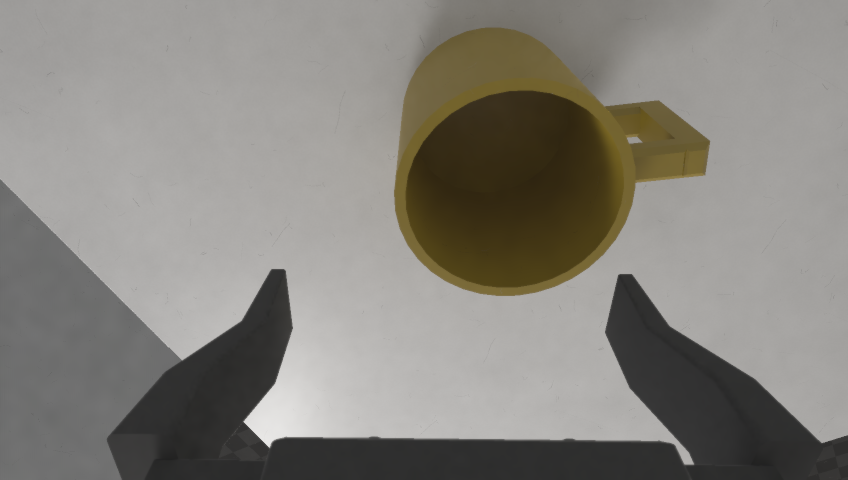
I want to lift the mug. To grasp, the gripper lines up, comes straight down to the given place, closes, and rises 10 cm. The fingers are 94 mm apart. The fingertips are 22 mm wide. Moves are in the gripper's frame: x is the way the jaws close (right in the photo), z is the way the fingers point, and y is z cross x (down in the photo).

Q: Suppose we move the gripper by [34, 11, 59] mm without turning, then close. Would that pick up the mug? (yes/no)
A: no

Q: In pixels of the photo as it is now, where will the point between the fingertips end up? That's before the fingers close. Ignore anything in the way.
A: [530, 237]

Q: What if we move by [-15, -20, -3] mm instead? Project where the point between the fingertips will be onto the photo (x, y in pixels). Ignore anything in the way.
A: [398, 246]

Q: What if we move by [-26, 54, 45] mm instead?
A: [377, 341]

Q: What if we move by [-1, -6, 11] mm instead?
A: [445, 265]
